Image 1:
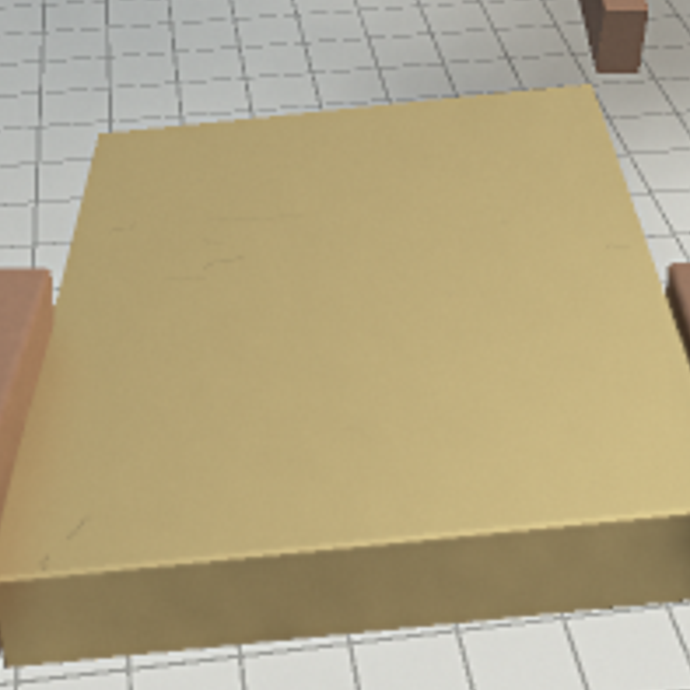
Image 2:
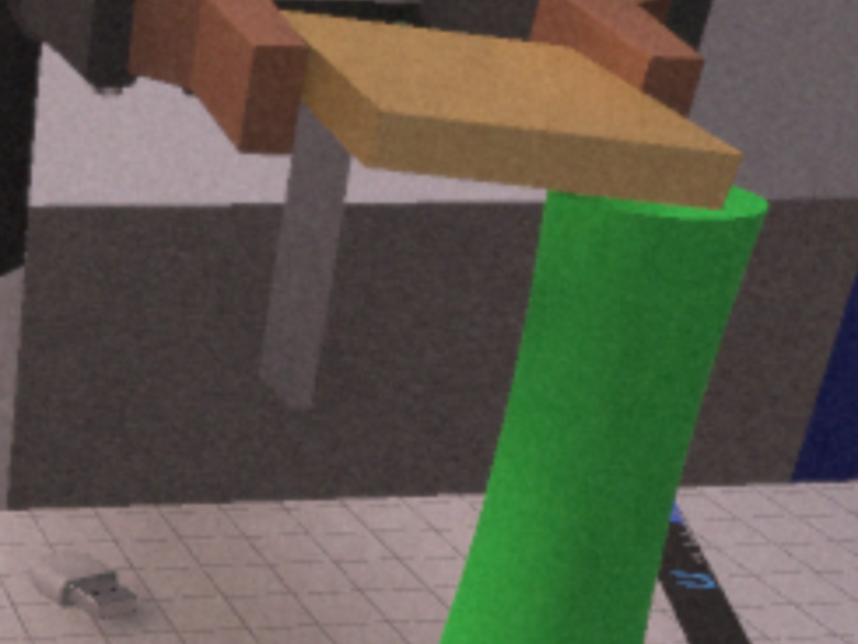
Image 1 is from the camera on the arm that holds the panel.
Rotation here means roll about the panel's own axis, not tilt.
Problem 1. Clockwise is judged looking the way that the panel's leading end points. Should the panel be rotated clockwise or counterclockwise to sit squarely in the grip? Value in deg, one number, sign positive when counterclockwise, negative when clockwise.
-5

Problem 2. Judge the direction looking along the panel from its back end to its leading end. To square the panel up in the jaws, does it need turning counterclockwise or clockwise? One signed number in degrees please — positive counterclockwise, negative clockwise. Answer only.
-5
